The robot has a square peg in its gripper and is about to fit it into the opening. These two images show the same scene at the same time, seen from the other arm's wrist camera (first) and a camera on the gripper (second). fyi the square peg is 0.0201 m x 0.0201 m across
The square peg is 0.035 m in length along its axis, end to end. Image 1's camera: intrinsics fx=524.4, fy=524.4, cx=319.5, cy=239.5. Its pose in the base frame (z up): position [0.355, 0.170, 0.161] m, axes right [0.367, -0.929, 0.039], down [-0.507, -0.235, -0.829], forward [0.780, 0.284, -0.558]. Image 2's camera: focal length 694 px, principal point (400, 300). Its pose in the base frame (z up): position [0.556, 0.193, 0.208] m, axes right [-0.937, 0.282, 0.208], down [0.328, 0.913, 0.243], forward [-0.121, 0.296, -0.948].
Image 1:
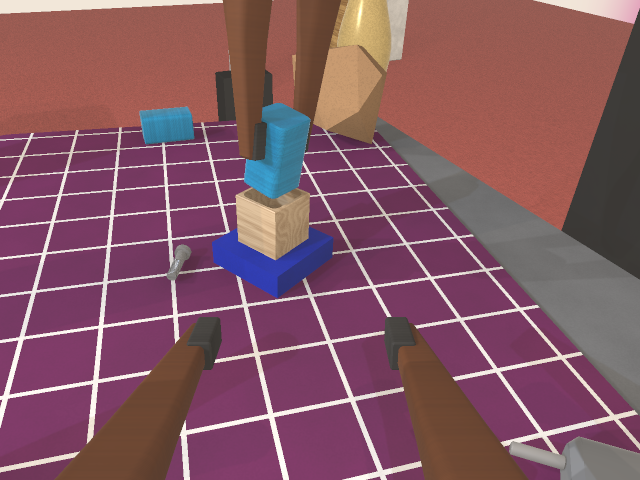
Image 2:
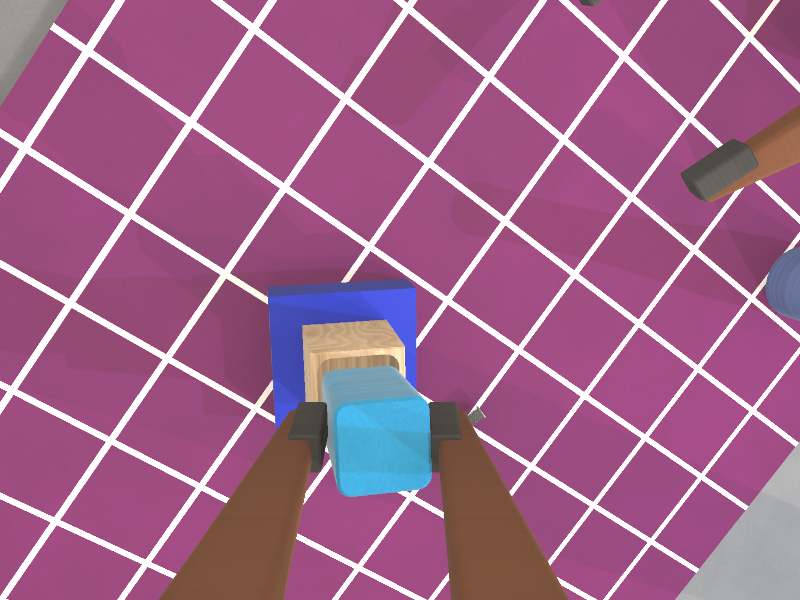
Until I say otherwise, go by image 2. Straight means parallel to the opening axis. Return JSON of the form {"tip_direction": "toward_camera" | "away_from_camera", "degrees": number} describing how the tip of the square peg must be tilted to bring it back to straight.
{"tip_direction": "toward_camera", "degrees": 9}

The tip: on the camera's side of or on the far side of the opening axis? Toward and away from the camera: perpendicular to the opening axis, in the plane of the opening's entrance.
far side

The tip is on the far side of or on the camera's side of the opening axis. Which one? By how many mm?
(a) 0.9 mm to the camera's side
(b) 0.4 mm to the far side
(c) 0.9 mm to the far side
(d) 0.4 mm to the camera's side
c
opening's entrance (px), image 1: (273, 193)
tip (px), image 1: (271, 184)
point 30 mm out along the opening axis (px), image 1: (272, 134)
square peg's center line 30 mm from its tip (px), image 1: (279, 126)
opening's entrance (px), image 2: (359, 395)
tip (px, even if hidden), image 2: (362, 405)
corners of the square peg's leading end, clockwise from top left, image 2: (323, 372), (396, 367), (399, 438), (327, 445)
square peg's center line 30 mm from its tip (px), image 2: (379, 439)
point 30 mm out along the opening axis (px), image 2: (380, 446)
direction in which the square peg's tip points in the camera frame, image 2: [-0.18, -0.09, 0.98]
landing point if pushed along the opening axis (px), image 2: (359, 398)
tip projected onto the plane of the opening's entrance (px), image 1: (271, 193)
